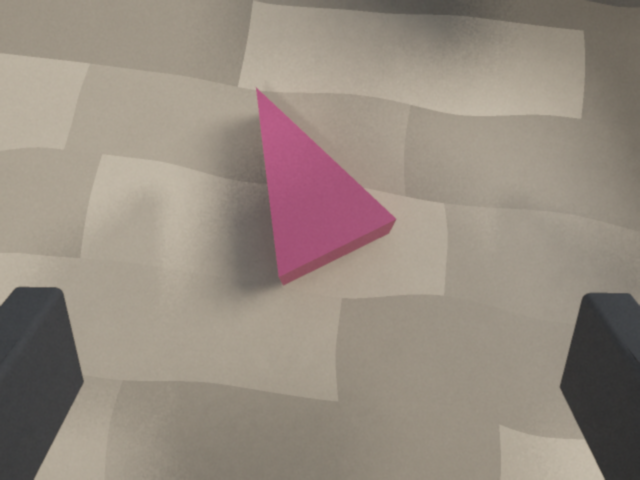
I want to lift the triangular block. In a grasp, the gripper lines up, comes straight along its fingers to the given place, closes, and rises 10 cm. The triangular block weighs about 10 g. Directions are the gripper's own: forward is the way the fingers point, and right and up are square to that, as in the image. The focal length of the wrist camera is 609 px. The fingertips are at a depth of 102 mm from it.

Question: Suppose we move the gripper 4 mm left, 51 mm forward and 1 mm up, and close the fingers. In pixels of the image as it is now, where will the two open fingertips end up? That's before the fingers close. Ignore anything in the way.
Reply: (133, 204) and (477, 208)

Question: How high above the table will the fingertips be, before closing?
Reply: 14 mm

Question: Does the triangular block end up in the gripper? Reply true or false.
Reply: true

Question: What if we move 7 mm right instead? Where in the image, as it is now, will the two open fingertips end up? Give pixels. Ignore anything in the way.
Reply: (113, 335) and (609, 340)
